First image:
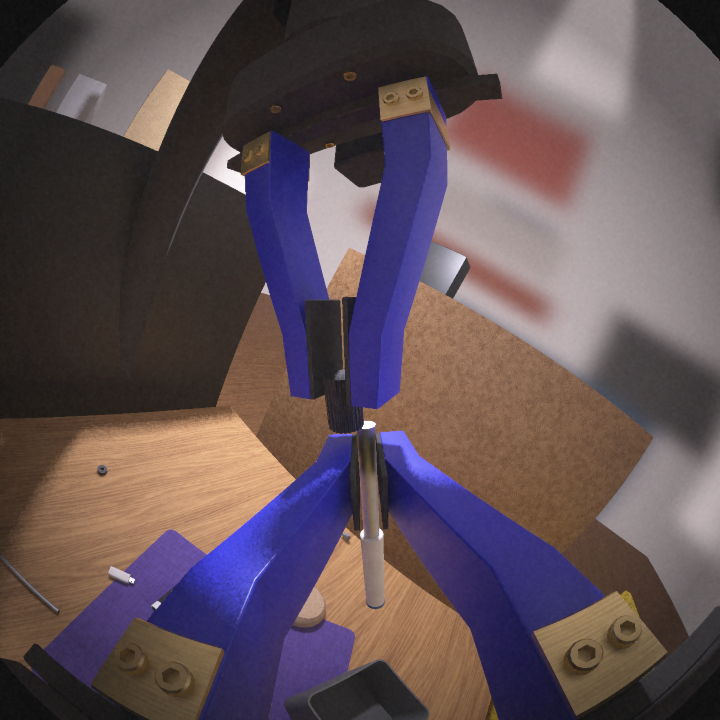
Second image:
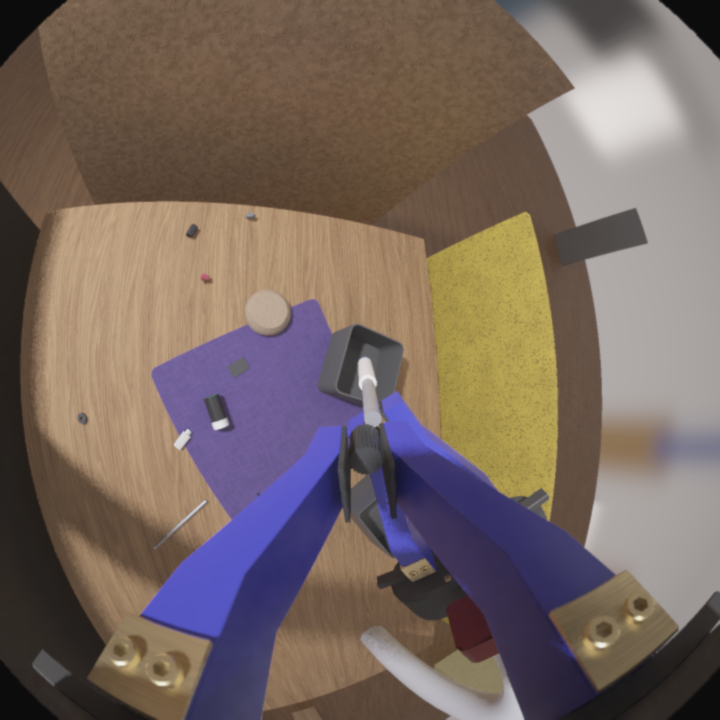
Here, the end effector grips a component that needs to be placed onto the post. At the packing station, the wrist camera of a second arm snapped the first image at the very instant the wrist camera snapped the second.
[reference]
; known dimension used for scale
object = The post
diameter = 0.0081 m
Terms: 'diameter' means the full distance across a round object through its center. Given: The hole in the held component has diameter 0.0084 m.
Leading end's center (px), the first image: (346, 425)
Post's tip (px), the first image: (365, 424)
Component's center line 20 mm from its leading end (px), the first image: (341, 377)
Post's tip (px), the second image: (373, 419)
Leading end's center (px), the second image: (364, 436)
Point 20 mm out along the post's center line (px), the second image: (375, 437)
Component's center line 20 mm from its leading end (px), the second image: (366, 459)
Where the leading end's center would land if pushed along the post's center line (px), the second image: (364, 434)
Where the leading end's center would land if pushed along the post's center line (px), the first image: (346, 430)
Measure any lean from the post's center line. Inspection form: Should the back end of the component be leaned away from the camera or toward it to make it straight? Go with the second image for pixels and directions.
The back end should be leaned 2.9° toward the camera.
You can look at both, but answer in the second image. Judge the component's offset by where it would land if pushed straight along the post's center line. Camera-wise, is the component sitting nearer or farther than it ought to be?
farther
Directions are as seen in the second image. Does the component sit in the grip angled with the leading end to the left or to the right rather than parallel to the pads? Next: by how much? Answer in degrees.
Right, 0.7°
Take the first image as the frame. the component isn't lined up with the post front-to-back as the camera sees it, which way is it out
forward, toward the camera
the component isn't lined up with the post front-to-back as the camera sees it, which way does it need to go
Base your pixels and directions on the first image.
back, away from the camera
